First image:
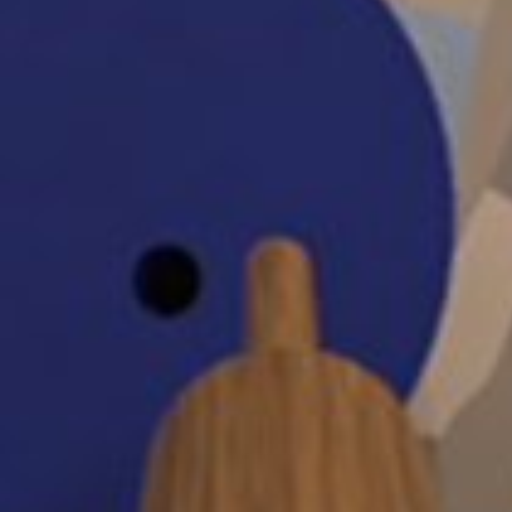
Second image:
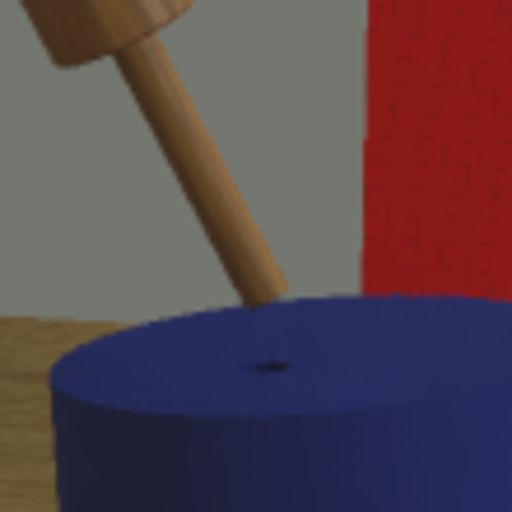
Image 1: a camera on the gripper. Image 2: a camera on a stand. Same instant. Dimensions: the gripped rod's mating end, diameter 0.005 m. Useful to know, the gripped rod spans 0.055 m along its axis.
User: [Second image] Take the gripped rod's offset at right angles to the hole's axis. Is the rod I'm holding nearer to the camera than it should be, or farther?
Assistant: It's nearer than it should be.
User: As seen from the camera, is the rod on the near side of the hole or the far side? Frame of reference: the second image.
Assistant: near
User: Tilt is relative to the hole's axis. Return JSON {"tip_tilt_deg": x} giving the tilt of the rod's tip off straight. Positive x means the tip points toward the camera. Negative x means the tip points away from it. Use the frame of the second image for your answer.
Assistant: {"tip_tilt_deg": -1.8}
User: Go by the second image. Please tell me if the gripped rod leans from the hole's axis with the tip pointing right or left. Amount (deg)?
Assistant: right, 23.1 degrees
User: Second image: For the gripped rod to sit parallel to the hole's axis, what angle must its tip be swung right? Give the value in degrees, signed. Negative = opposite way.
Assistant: -23.1
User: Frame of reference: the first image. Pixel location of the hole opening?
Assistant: [167, 280]
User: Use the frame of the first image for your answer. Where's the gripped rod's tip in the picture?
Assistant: [276, 270]
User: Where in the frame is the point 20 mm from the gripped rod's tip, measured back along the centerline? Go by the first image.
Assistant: [282, 391]
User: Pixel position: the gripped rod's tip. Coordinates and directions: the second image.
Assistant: [267, 298]
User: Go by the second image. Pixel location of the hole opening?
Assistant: [263, 367]
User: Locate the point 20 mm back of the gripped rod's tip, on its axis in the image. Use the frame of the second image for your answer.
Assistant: [179, 131]
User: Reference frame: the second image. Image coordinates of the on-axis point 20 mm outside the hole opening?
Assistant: [251, 182]
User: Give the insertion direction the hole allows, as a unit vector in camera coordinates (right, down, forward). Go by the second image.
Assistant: [0.03, 0.99, 0.14]
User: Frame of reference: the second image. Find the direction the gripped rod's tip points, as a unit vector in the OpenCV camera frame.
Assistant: [0.41, 0.88, 0.24]
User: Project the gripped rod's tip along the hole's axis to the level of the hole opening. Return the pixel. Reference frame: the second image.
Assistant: [272, 385]
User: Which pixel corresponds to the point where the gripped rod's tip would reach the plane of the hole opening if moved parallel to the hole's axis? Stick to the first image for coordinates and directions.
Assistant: [276, 274]
